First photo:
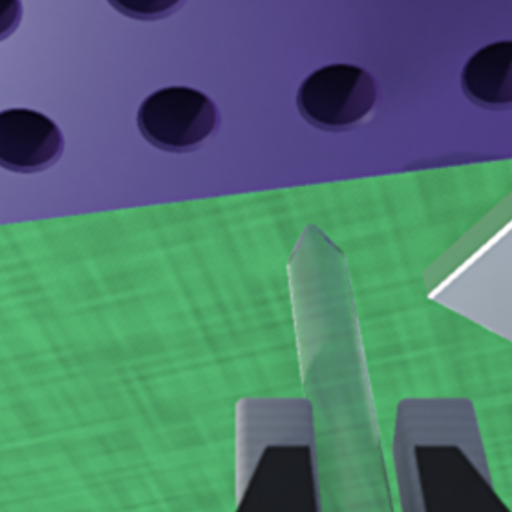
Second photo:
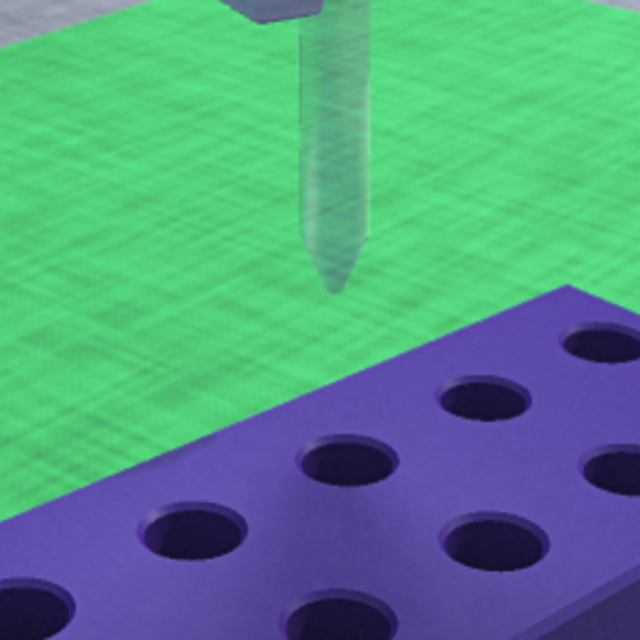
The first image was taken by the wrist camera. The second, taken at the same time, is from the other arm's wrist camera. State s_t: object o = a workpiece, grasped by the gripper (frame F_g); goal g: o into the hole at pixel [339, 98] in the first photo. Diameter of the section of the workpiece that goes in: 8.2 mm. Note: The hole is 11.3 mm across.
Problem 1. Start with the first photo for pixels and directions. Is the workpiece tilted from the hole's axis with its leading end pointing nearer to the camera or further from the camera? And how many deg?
0.8 degrees further

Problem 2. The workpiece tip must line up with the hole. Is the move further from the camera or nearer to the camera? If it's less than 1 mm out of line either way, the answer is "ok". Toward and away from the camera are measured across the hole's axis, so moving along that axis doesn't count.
Nearer

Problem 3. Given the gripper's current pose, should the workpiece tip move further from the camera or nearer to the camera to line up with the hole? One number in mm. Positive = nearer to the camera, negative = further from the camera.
9.9

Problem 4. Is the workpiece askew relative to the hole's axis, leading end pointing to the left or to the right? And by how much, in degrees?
2.3 degrees left

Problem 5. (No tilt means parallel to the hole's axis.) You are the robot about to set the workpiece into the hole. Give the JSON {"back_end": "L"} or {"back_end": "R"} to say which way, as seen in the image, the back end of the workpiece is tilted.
{"back_end": "R"}
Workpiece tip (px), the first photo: (311, 229)
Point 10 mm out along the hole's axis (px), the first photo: (345, 139)
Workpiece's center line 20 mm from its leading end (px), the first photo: (327, 331)
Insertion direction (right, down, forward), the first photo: [0.00, -0.58, 0.81]
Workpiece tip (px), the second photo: (334, 289)
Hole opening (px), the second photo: (347, 459)
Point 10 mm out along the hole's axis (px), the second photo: (349, 387)
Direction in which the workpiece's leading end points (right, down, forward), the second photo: [0.01, 0.80, 0.60]
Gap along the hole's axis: 17.2 mm
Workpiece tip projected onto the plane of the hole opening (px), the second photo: (331, 413)
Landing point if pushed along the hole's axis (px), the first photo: (304, 154)

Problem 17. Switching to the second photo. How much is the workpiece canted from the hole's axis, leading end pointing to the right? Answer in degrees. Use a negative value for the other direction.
1.1

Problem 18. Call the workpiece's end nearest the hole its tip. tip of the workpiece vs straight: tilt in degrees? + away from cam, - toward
+2.2°

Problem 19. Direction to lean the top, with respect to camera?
Away from the camera.
